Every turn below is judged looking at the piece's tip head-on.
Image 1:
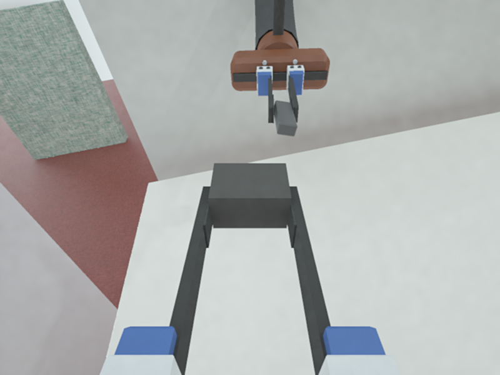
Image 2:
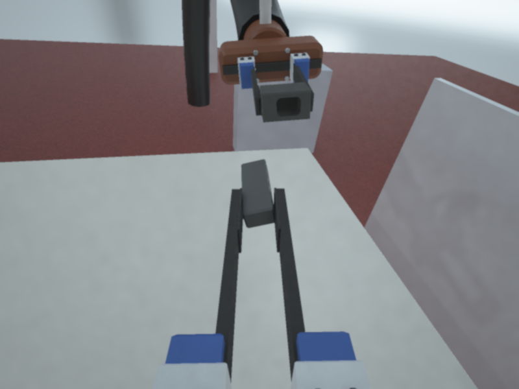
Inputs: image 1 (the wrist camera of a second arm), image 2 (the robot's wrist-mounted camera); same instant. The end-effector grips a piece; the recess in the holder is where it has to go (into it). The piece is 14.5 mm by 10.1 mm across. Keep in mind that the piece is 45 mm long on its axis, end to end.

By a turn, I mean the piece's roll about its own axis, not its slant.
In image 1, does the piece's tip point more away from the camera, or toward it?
Toward

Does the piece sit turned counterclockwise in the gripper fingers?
No
